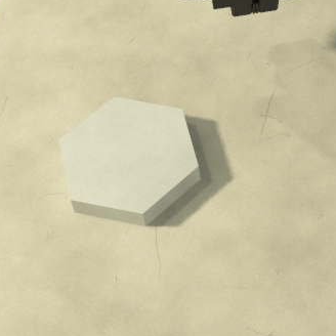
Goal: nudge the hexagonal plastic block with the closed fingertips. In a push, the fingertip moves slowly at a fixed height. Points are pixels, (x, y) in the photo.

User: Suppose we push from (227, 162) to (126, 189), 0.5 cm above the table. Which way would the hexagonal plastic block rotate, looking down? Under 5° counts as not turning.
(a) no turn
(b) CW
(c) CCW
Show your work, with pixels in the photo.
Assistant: In the photo, it goes mostly left.
The center of mass is at (129, 159).
The push's line passes below the center of mass.
Pushing left, below the center of mass, turns it clockwise.
Answer: b
